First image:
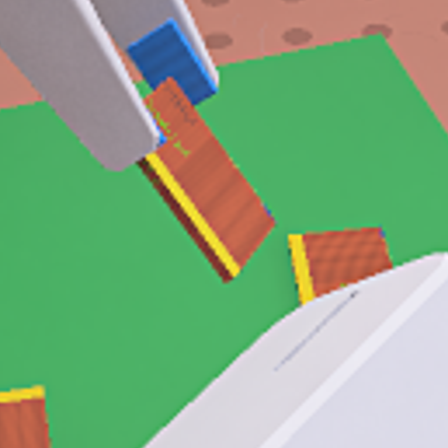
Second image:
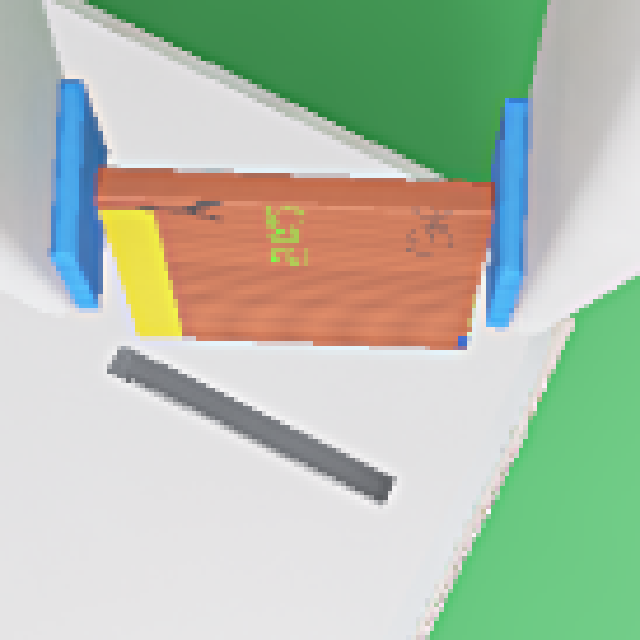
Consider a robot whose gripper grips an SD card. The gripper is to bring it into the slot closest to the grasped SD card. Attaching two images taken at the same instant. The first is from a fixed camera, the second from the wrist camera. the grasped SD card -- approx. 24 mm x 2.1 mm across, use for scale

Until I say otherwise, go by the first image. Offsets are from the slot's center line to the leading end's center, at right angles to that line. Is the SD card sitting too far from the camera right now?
Yes
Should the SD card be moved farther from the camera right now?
No
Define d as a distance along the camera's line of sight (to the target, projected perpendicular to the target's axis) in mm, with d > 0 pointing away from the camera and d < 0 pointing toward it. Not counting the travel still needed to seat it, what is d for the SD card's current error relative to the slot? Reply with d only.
5.2
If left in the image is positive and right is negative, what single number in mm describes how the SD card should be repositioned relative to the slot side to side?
-1.3 mm
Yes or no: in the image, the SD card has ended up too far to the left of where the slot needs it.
Yes
